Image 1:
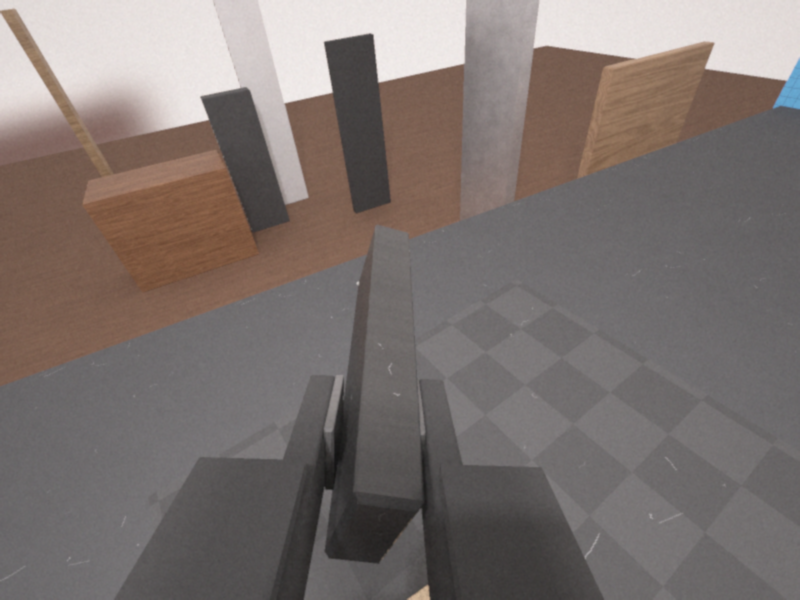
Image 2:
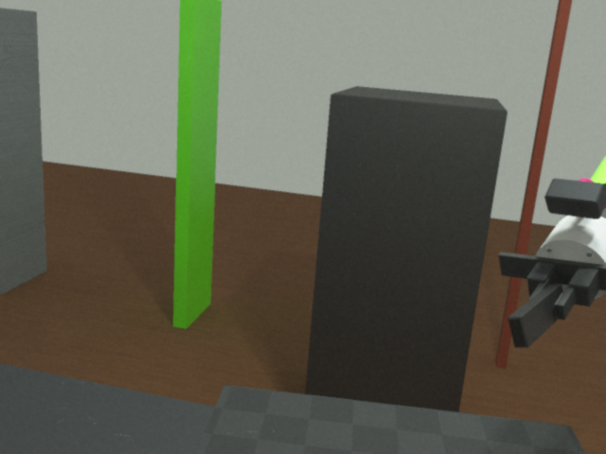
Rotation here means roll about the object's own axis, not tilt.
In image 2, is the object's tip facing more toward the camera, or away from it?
Toward

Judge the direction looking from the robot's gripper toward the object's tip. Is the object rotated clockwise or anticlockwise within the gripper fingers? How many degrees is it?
13° clockwise

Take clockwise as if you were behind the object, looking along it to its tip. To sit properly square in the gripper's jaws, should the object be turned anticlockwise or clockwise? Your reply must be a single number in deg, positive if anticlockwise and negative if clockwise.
13

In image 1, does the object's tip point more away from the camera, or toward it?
Away

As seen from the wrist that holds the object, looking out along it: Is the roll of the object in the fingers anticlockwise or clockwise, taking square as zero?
Clockwise
